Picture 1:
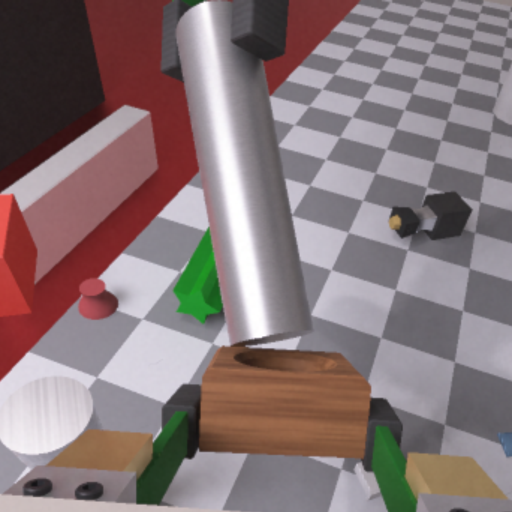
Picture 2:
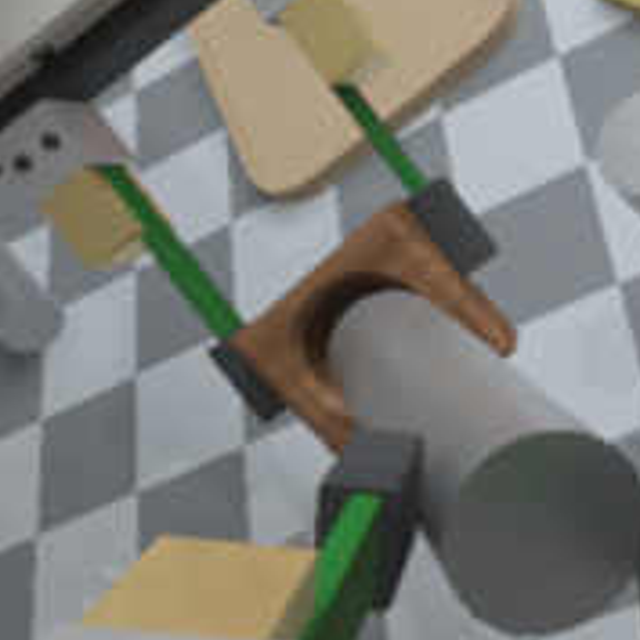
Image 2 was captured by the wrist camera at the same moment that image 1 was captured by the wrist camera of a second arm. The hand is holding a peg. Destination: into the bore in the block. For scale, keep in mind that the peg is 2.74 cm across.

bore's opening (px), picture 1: (285, 359)
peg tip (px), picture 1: (272, 338)
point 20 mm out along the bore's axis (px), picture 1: (289, 296)
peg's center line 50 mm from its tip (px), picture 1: (245, 190)
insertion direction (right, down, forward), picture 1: [-0.07, 0.99, 0.16]
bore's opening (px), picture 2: (366, 345)
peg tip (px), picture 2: (393, 354)
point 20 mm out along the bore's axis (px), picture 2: (348, 364)
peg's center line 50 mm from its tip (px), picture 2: (447, 417)
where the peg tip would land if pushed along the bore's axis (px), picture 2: (397, 349)
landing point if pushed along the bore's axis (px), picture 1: (271, 356)
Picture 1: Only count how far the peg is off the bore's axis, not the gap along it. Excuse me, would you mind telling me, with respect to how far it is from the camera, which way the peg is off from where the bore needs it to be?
Too far from the camera
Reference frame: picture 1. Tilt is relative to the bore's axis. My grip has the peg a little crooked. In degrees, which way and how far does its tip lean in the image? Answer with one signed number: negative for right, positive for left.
-14°
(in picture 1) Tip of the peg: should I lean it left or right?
Left.
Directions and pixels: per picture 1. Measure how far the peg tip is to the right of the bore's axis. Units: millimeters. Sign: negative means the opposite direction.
-4.7
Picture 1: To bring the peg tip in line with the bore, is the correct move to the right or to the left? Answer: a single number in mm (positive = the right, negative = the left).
4.7
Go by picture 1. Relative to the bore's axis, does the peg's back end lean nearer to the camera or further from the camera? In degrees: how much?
further, 13°
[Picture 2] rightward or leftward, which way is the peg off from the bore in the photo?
rightward
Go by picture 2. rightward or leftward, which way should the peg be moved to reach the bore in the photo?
leftward
